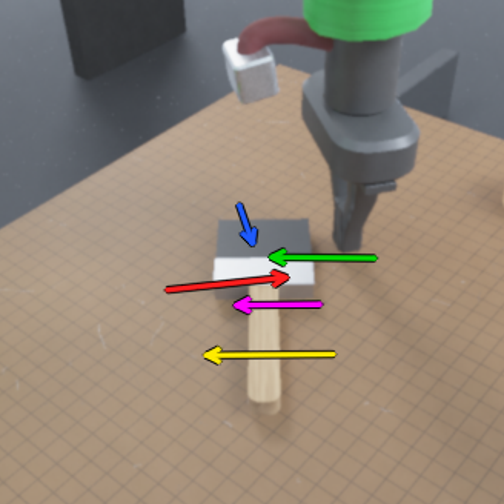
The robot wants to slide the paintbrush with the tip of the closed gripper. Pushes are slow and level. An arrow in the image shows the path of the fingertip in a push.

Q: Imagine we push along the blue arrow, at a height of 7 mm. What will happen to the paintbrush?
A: It slides along with almost no turn.

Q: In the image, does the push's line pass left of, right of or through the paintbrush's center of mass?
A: Through it

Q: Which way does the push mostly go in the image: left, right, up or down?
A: down

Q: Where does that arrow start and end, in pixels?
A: From (239, 205) to (252, 243)
